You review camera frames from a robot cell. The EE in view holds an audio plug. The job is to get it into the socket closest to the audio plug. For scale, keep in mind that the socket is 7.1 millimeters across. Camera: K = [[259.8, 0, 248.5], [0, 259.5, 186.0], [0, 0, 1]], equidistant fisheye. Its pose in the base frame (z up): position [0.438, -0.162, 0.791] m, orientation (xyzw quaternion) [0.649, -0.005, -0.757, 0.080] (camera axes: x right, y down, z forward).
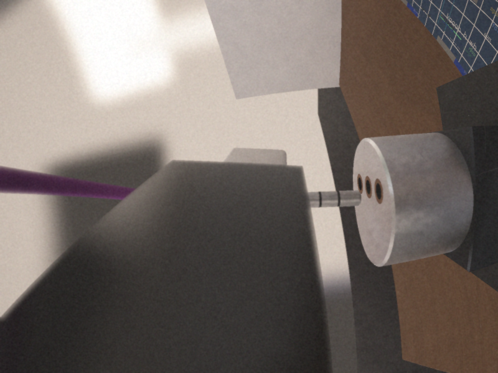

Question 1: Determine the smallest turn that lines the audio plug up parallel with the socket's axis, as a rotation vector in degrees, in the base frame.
[5, 0, 0]

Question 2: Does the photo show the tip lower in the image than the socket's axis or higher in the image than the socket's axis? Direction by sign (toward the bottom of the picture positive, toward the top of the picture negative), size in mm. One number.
1.8

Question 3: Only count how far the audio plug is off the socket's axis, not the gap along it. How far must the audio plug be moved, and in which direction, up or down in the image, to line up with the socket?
1.8 mm up

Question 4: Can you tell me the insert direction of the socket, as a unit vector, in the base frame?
[0.00, 0.00, -1.00]

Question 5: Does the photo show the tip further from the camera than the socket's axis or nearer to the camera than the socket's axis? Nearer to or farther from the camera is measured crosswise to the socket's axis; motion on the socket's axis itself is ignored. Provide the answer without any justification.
Nearer

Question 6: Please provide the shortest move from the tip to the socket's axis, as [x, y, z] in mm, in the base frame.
[-2.4, 1.4, 0.0]

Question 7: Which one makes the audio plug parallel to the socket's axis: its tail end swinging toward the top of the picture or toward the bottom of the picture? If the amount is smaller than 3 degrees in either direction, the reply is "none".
Down

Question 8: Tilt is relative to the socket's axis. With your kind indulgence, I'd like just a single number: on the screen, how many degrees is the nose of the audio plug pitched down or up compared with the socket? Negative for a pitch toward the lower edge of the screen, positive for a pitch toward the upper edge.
-4°

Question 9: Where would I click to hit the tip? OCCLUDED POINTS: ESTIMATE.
(360, 198)

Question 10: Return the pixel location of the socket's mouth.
(378, 191)

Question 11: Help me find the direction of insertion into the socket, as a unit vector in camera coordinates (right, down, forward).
[0.98, -0.11, -0.16]

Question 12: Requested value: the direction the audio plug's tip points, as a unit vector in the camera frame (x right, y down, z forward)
[0.99, -0.03, -0.15]

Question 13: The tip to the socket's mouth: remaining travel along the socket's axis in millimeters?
9.3 mm

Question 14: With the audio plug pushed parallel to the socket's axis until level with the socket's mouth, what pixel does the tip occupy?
(380, 195)
